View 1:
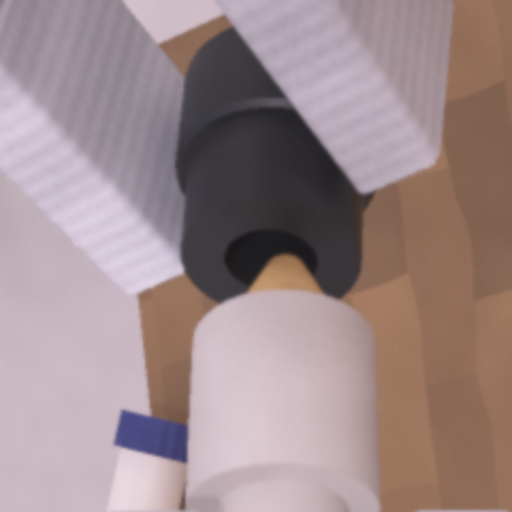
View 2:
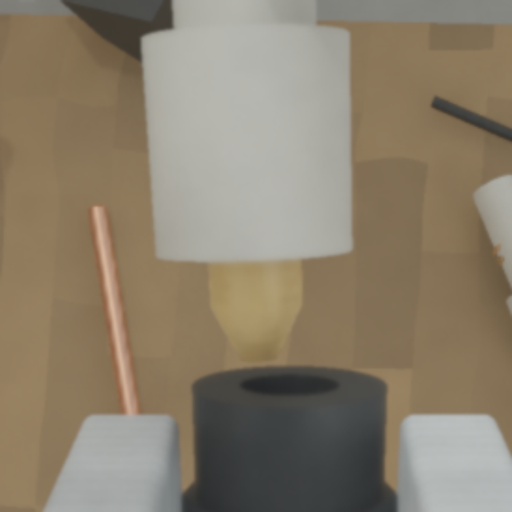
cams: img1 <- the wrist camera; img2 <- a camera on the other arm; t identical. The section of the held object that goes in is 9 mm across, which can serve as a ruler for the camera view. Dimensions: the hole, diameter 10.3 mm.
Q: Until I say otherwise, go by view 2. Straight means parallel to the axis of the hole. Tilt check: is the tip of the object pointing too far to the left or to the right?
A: right

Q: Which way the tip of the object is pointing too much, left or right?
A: It points too much to the right.

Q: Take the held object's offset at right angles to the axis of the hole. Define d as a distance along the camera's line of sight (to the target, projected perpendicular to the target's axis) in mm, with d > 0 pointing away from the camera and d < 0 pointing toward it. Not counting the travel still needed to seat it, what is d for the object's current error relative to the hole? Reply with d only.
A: -1

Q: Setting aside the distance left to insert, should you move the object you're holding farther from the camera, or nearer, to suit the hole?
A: Farther

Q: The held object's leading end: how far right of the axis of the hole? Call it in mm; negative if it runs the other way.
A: -3
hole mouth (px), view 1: (271, 261)
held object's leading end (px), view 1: (285, 266)
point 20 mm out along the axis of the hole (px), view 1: (260, 417)
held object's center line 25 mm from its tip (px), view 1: (283, 471)
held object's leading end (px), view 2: (258, 358)
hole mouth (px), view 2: (289, 384)
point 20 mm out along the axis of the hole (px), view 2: (289, 179)
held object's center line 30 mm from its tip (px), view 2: (245, 31)
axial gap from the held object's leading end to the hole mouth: 3 mm
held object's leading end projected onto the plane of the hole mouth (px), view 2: (258, 387)
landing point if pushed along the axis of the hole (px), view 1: (287, 244)
